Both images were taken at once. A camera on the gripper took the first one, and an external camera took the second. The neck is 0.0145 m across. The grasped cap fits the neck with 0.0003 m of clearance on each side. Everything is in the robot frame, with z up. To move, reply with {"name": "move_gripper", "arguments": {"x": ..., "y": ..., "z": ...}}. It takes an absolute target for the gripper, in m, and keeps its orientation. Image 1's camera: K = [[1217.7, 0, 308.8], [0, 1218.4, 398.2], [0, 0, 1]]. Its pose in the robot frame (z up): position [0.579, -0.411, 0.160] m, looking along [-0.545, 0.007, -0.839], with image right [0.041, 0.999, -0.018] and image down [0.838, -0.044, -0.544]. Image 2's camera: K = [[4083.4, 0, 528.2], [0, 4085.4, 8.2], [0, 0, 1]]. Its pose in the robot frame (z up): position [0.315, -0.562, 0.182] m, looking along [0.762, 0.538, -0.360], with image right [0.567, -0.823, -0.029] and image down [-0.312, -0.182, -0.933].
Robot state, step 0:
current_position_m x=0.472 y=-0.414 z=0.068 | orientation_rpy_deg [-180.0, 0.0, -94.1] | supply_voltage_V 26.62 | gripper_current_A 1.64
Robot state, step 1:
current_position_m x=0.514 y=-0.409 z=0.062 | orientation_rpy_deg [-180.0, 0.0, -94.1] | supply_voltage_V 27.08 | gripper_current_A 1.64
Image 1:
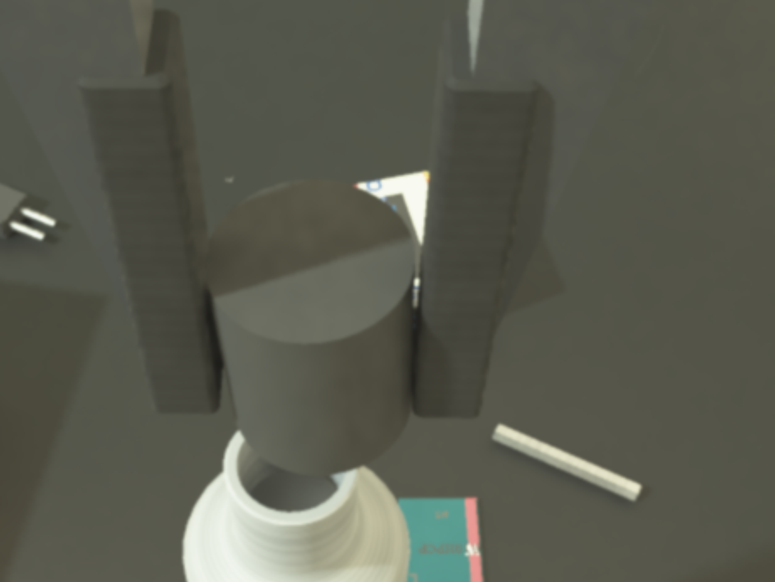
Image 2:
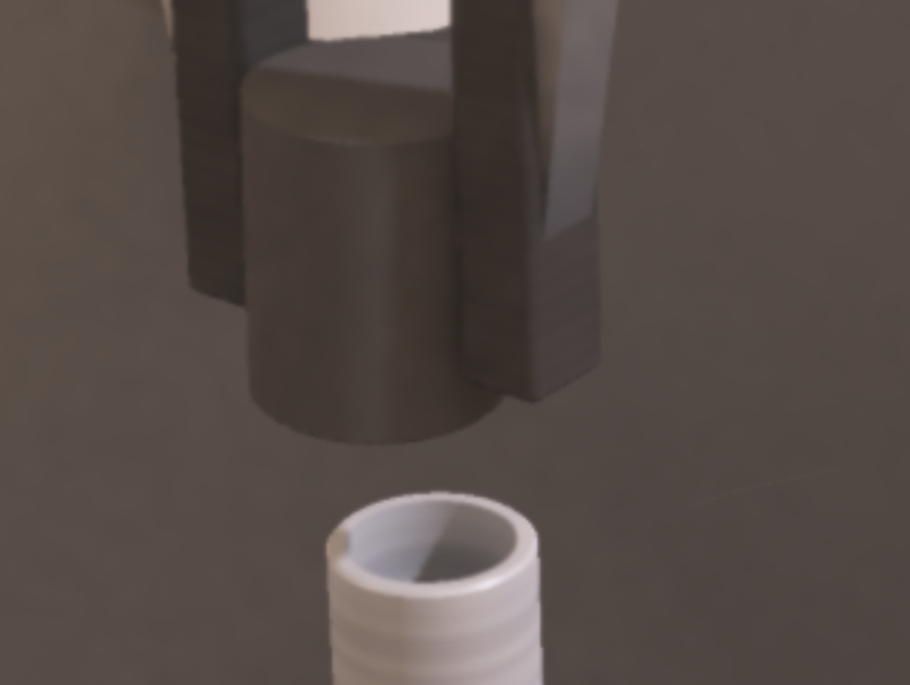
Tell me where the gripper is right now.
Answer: x=0.514 y=-0.409 z=0.062
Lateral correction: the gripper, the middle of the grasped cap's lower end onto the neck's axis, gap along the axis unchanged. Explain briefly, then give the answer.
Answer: Now at x=0.514 y=-0.409 z=0.062
Move by x=0.001 y=-0.003 z=0.000
x: 0.514 + 0.001 = 0.515
y: -0.409 - 0.003 = -0.412
z: 0.062 + 0.000 = 0.062
=> {"name": "move_gripper", "arguments": {"x": 0.515, "y": -0.412, "z": 0.062}}
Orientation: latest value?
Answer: [-180.0, 0.0, -94.1]
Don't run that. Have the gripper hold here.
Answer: {"name": "move_gripper", "arguments": {"x": 0.514, "y": -0.409, "z": 0.062}}
